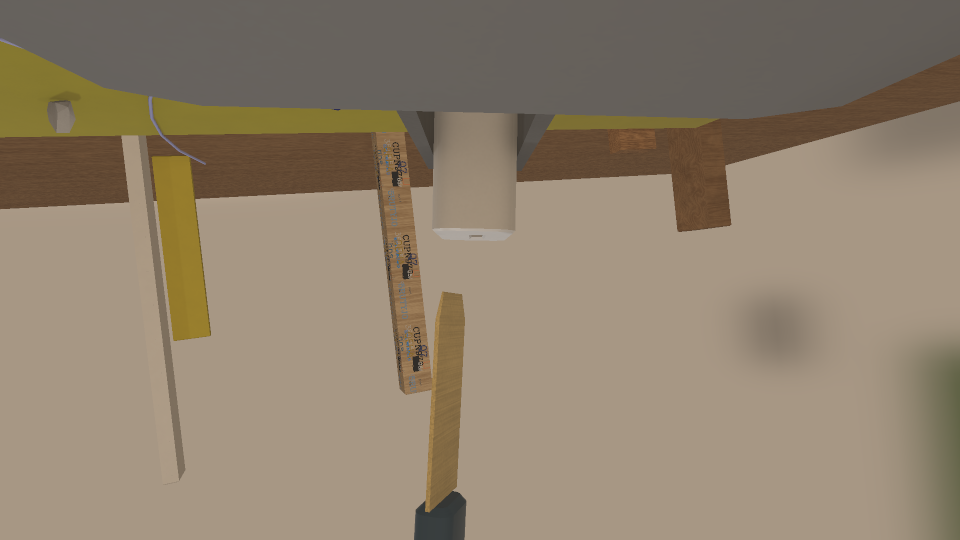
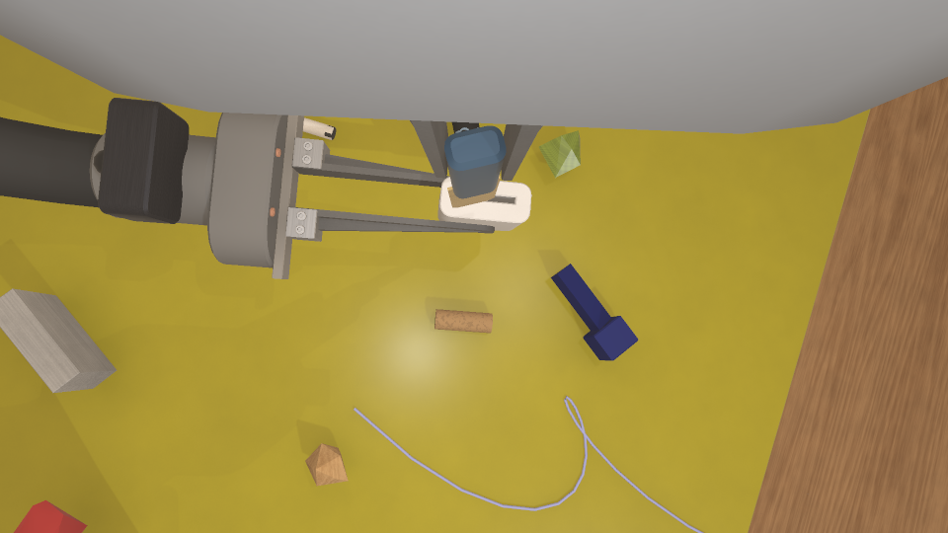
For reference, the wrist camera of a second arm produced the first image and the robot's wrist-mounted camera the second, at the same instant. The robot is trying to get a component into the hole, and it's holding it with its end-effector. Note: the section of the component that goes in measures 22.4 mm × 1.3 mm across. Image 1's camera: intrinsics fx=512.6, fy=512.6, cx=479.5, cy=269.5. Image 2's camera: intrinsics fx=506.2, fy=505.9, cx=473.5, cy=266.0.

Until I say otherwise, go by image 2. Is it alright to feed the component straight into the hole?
Not yet. Tilt the component's rear end 5 deg to the right, pivoting on its leading end. Turn it 18 deg clockwise, as seen from its rear end. Move the component 13.7 mm to the right and 6.1 mm toward the top of the picture. Then guide it straight in.

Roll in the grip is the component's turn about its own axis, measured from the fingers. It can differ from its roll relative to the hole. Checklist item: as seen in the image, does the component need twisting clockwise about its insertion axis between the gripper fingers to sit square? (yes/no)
Yes
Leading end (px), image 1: (452, 292)
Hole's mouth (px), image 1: (477, 237)
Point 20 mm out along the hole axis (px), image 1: (475, 298)
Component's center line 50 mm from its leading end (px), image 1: (443, 462)
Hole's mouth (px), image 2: (494, 198)
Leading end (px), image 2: (473, 203)
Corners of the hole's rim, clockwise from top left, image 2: (472, 193), (515, 197), (515, 203), (472, 199)
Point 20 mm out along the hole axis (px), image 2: (499, 191)
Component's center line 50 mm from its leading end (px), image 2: (473, 187)
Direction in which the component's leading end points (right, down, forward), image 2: [-0.01, 0.02, 1.00]
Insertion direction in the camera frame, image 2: [-0.10, 0.04, 0.99]
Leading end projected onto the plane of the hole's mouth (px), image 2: (470, 208)
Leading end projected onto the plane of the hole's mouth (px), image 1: (453, 234)

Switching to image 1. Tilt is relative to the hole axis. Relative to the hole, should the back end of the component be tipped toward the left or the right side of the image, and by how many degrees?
Toward the right side, 2 degrees

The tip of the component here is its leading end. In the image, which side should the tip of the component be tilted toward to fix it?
Left
